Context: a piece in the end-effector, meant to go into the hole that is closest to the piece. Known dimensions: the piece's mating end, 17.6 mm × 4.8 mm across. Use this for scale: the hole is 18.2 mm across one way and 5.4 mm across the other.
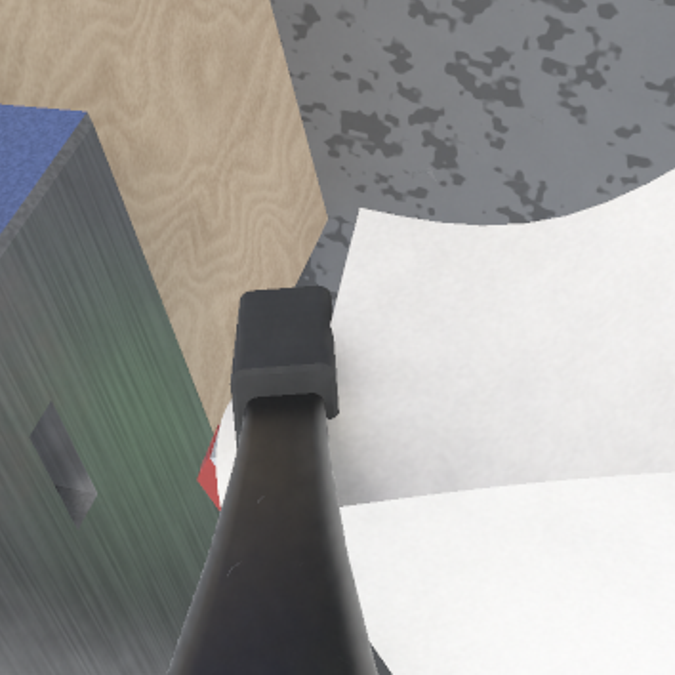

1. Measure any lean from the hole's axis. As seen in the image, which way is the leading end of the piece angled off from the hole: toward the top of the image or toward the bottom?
bottom

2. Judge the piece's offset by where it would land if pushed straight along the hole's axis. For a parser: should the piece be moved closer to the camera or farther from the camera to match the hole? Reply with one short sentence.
It should be moved closer to the camera.

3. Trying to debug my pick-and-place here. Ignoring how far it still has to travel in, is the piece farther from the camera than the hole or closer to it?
Farther

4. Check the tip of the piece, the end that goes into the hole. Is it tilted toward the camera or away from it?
Away from it

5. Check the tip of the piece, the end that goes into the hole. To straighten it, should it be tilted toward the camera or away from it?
Toward the camera

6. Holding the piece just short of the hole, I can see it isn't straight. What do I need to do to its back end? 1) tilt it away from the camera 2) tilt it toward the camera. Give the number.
1

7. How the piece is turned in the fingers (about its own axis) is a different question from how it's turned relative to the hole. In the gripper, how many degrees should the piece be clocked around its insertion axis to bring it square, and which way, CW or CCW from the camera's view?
25.1° CW
